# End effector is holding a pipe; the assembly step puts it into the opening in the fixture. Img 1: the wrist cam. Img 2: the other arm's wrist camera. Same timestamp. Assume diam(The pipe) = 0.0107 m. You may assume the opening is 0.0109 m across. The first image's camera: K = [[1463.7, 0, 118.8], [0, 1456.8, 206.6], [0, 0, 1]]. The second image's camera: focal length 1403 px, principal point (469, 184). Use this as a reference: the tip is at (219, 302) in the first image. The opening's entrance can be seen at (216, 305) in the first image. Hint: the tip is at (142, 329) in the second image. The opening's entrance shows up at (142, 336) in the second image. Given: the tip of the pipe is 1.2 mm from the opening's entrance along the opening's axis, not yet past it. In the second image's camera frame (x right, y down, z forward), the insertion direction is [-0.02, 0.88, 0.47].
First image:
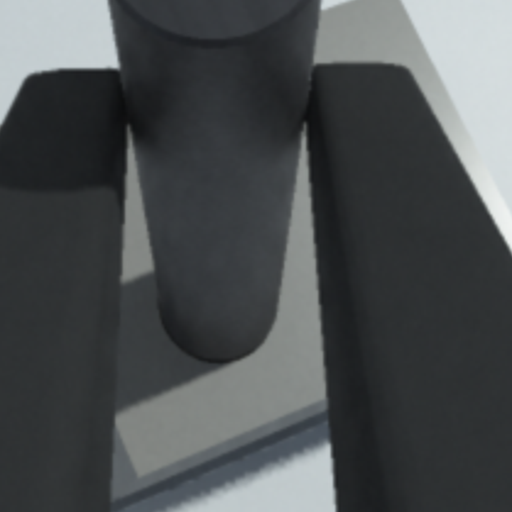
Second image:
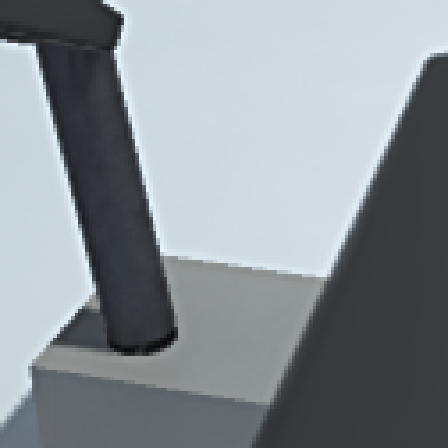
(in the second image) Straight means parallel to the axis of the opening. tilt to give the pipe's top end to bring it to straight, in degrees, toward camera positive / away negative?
+9°
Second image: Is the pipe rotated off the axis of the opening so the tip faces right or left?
Right
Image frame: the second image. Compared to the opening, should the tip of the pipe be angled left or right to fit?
Left.
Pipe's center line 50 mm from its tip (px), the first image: (216, 95)
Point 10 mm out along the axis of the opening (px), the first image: (238, 278)
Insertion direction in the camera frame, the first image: [-0.13, 0.30, 0.95]
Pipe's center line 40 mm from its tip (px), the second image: (83, 84)
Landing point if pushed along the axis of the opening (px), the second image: (142, 336)
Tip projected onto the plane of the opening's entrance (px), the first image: (216, 305)
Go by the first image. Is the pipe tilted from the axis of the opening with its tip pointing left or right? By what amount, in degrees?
Right, 11 deg
